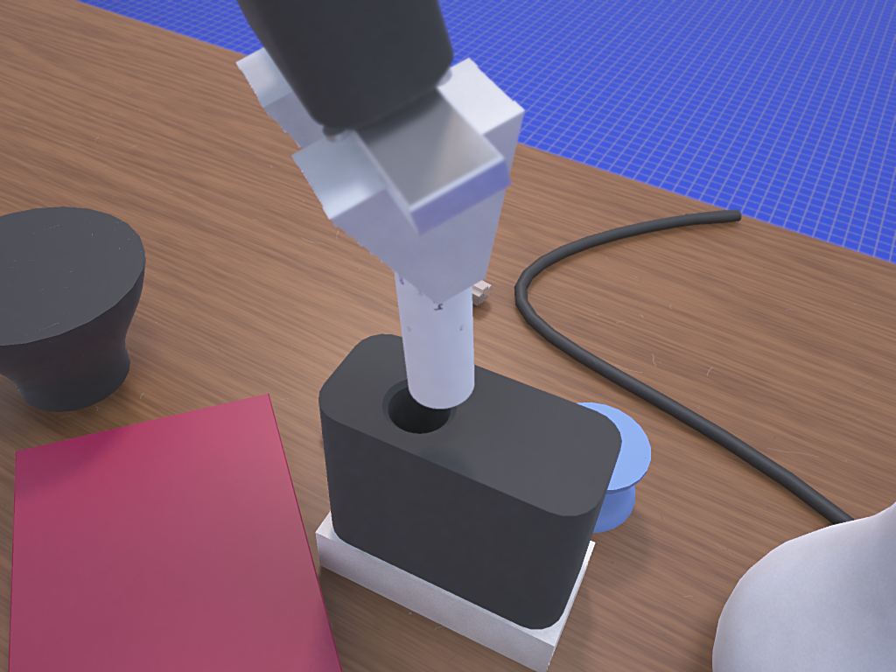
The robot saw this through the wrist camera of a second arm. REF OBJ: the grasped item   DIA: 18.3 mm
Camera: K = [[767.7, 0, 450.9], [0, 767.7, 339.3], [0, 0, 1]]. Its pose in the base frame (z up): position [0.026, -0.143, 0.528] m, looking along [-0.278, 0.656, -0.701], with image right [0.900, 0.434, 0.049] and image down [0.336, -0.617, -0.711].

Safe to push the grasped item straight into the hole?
Not yet. Tilt the grasped item's back end 5 deg to the right and 2 deg away from the viewer, pivoting on its leading end. Shift the grasped item 6 mm to the left and 8 mm away from the viewer. Then slide it straight in.
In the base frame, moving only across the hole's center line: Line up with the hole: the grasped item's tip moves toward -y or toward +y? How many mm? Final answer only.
5 mm +y
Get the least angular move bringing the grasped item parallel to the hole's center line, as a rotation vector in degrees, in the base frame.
[-4, 4, 0]
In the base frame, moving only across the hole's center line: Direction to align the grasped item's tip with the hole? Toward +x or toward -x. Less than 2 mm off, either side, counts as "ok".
-x
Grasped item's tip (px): (441, 383)
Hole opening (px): (419, 405)
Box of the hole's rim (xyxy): [388, 381, 451, 430]
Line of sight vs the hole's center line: 40 deg
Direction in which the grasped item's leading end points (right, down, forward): [0.04, 0.68, 0.73]
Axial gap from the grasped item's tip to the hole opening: 19 mm
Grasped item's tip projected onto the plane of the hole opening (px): (438, 426)
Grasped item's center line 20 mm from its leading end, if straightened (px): (444, 331)
